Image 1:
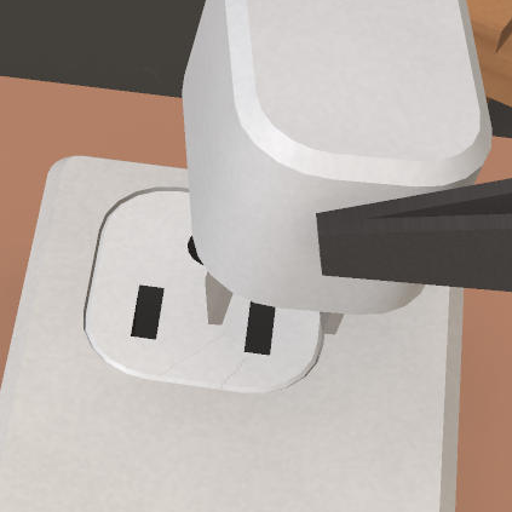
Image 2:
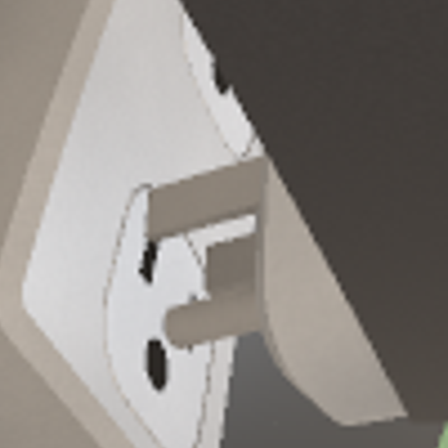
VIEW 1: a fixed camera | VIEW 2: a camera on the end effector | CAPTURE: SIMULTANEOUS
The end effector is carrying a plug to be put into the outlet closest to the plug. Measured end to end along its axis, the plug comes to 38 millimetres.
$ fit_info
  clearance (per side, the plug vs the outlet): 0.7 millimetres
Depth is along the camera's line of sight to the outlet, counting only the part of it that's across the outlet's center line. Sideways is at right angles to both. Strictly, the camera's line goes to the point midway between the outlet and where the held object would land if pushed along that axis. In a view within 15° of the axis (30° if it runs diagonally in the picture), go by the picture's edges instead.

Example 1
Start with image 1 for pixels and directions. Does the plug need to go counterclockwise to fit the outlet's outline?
No
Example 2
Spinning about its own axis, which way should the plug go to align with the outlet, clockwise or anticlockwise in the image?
It should go clockwise.
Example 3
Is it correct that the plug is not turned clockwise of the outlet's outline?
Yes
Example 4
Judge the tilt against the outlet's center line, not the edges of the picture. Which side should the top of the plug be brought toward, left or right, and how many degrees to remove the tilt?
Left, 7°
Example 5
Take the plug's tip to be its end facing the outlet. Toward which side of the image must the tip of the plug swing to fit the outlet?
Right
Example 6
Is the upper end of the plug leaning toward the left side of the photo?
No
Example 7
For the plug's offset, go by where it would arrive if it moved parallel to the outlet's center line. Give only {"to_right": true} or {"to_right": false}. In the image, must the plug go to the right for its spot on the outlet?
{"to_right": false}
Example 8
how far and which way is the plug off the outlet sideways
6.1 mm right
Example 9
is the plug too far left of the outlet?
no
